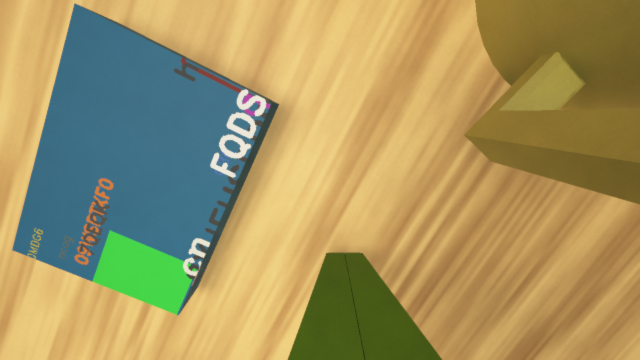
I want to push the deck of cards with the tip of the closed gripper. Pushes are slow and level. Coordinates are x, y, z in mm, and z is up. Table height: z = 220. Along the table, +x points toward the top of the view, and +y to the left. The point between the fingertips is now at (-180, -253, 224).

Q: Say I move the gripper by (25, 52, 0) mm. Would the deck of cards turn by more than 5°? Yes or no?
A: No

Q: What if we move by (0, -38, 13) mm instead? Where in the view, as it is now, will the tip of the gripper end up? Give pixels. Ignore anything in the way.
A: (458, 277)

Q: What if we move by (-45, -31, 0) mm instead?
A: (413, 352)

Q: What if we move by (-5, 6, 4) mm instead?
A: (329, 275)

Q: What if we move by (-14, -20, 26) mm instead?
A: (417, 341)
